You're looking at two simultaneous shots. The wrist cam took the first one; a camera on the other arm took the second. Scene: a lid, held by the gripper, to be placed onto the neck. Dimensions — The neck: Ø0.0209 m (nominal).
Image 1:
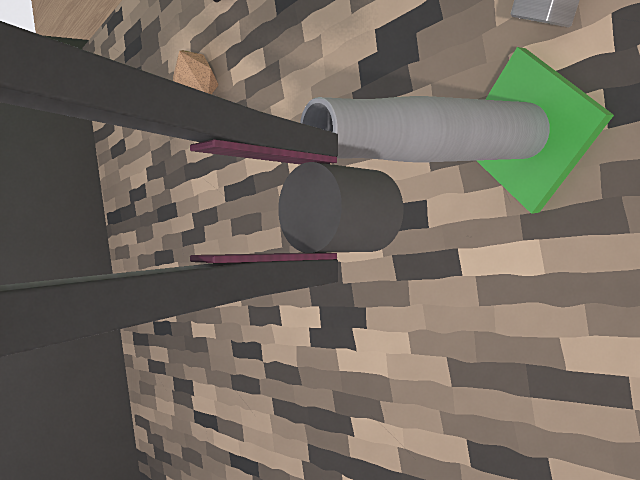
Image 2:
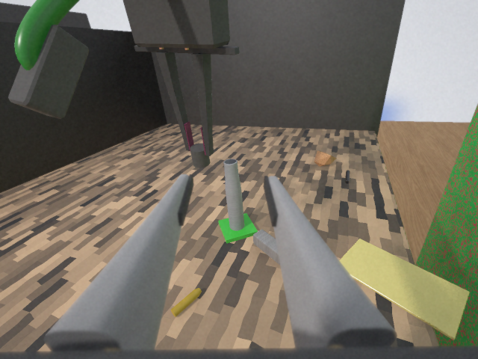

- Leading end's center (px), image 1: (371, 210)
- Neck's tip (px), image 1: (317, 128)
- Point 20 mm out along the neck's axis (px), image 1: (267, 127)
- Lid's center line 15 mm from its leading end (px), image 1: (336, 209)
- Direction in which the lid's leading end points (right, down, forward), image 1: [0.71, 0.00, 0.71]
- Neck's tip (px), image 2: (230, 161)
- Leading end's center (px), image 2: (201, 163)
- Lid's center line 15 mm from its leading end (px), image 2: (200, 154)
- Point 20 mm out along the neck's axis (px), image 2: (229, 149)
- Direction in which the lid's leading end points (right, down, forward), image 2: [0.05, 0.80, 0.60]
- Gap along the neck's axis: 6 mm
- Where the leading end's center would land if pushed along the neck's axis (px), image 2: (202, 167)
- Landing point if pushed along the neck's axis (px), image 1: (386, 209)
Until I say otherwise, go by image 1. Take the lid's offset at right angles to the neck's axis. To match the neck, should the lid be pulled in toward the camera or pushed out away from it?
Pushed out
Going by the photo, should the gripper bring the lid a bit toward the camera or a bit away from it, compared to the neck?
A bit away from the camera, 33 mm.
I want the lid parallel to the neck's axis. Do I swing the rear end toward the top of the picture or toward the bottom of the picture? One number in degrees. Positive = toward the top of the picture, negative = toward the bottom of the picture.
-6
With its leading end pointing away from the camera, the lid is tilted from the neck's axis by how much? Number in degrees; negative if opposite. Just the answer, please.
7
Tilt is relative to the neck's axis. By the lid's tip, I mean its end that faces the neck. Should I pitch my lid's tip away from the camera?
No.
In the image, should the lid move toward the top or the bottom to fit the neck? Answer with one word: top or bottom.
top
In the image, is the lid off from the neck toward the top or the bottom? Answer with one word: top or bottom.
bottom
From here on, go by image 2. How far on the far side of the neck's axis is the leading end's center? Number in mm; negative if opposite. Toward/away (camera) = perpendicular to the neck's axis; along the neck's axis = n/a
-8
